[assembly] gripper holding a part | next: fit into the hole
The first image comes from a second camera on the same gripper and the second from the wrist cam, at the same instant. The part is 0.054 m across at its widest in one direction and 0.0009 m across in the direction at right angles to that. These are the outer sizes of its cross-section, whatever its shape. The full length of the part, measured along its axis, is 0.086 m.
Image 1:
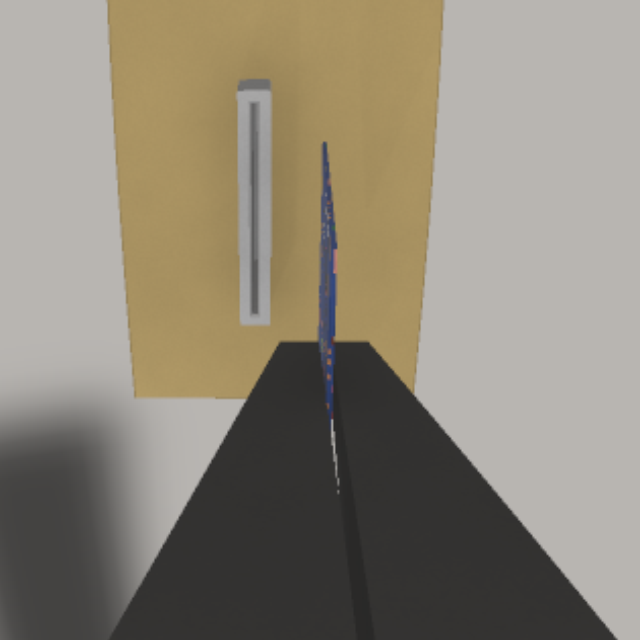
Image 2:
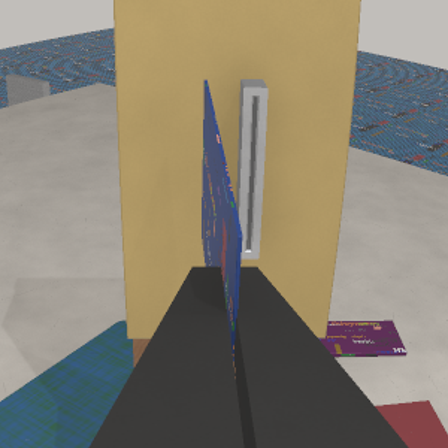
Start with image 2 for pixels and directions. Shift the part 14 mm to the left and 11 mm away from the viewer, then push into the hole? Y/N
No. That move goes the wrong way. Tilt the part's back end 7° toward the viewer, pivoting on its tip. Shift the part 14 mm to the right and 11 mm away from the viewer. Then push it straight in.
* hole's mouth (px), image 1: (254, 213)
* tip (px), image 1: (322, 253)
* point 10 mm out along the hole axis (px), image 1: (254, 229)
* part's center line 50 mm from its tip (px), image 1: (325, 332)
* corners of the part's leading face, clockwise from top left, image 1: (322, 147), (326, 147), (321, 352), (317, 351)
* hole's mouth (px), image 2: (252, 177)
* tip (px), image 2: (204, 160)
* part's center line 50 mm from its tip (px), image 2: (218, 248)
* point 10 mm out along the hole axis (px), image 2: (255, 189)
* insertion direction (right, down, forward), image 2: [0.00, -0.51, 0.86]
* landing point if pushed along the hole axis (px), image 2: (203, 154)
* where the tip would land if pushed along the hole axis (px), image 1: (320, 244)
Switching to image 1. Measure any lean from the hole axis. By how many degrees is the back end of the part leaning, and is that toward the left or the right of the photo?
2°, toward the left.
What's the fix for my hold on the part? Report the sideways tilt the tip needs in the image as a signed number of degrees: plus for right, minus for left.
-2°
